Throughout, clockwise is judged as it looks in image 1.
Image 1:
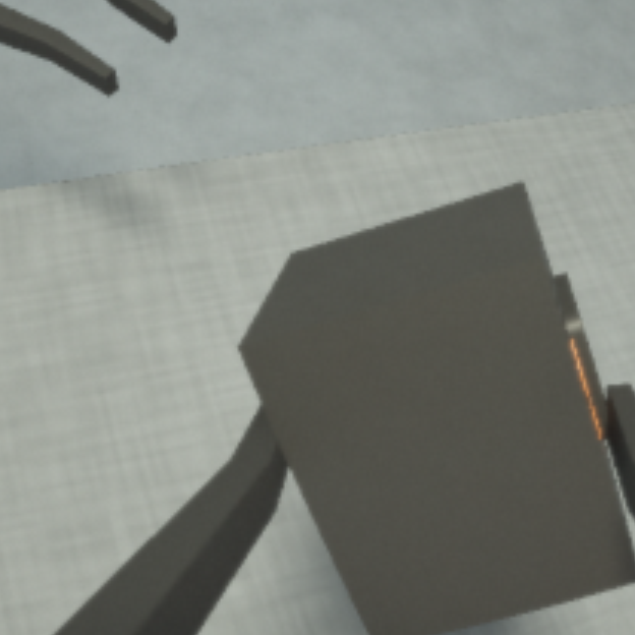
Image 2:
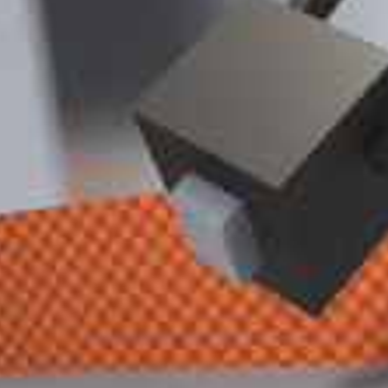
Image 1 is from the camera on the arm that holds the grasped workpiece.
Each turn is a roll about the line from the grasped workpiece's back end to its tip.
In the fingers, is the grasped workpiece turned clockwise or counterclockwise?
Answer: counterclockwise
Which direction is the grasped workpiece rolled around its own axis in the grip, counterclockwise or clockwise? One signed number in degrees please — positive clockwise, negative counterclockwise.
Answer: -18
